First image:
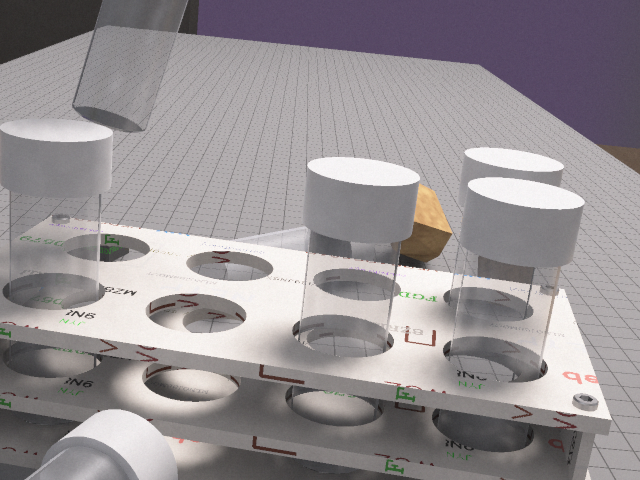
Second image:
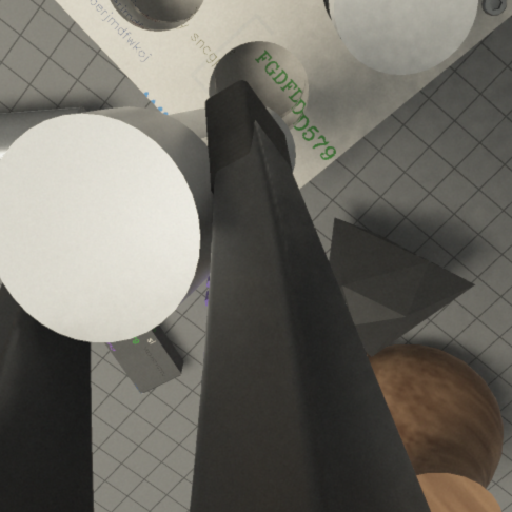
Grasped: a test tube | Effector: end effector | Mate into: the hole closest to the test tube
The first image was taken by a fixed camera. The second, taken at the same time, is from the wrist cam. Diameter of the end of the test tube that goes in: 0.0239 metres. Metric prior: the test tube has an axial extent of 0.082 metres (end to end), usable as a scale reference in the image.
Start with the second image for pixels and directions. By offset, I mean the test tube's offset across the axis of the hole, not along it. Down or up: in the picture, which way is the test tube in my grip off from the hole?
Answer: down

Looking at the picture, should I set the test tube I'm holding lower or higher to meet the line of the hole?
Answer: higher

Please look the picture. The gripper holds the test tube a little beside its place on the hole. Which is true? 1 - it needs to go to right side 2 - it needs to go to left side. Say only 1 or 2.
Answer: 1

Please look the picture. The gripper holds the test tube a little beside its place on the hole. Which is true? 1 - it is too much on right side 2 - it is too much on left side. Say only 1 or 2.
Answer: 2

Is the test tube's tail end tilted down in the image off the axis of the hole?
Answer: no

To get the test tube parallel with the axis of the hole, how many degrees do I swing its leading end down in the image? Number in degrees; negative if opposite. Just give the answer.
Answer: -9

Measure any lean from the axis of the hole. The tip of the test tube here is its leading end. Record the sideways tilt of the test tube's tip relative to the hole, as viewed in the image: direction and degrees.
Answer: Right, 12°

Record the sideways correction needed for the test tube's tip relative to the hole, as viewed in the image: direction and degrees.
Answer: Left, 12°

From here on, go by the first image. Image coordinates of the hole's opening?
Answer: (106, 247)

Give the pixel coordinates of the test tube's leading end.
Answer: (108, 119)

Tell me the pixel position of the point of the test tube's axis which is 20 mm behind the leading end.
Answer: (127, 58)

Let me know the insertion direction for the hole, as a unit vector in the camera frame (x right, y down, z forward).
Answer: [-0.10, 0.94, 0.31]

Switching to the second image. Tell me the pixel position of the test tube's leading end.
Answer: (244, 153)

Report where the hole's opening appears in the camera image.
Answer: (258, 92)

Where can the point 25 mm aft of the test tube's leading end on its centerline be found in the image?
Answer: (214, 168)

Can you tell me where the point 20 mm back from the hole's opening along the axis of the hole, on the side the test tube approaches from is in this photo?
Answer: (257, 108)

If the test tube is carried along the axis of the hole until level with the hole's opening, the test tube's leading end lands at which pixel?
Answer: (249, 113)

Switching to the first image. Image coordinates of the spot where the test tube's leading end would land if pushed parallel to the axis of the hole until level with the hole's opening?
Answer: (104, 240)
